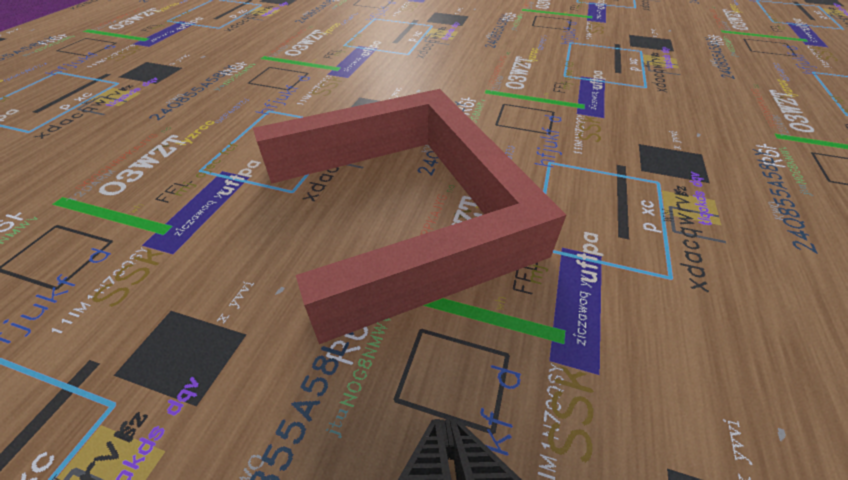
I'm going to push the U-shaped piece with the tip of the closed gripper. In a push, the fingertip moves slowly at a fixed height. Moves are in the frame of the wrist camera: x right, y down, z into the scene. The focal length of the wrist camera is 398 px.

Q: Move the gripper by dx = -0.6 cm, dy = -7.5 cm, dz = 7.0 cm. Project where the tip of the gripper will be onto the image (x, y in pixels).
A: [426, 231]

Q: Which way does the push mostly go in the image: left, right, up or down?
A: up

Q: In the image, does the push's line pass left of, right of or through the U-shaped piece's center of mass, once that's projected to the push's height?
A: Through it

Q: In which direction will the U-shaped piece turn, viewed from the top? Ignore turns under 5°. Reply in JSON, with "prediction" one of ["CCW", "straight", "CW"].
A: {"prediction": "straight"}
